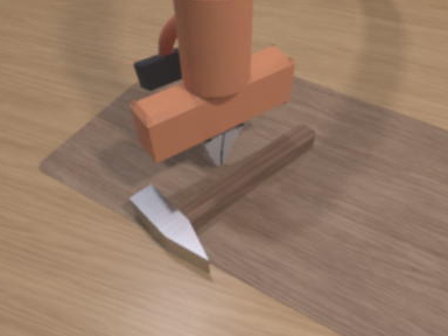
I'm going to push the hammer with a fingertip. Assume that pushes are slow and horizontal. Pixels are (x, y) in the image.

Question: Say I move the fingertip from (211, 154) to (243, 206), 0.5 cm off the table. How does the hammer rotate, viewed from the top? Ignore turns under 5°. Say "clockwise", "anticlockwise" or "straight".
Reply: clockwise
